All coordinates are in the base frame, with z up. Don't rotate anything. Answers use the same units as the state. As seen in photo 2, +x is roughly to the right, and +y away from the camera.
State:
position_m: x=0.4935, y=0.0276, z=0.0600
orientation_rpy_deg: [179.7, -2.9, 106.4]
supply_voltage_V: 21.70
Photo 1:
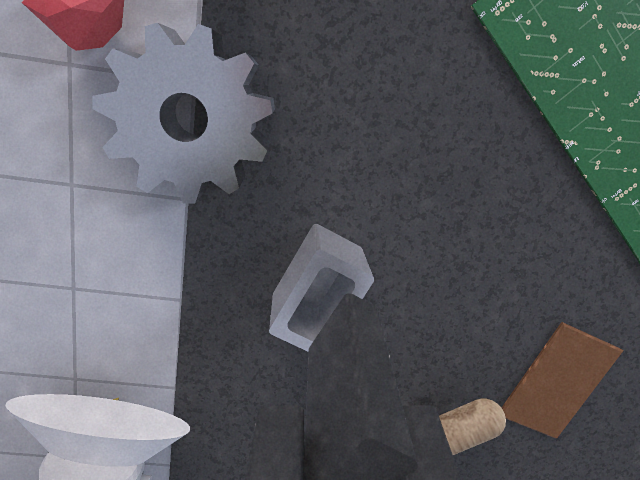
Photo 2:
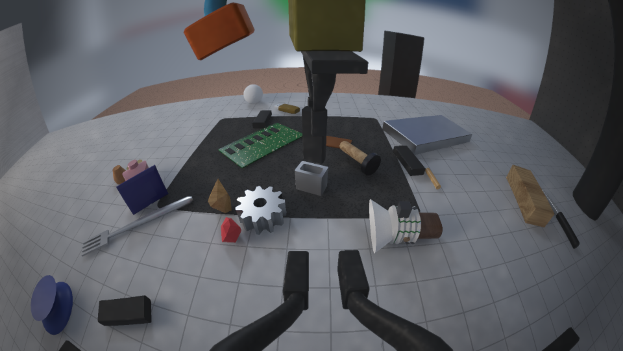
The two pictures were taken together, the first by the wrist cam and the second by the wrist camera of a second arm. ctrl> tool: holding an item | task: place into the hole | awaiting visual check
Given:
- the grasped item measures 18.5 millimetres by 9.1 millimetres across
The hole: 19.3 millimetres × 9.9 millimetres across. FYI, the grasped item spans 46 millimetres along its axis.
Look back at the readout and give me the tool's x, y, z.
x=0.4935, y=0.0276, z=0.0600
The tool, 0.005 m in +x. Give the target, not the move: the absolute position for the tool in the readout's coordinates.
x=0.4985, y=0.0276, z=0.0600
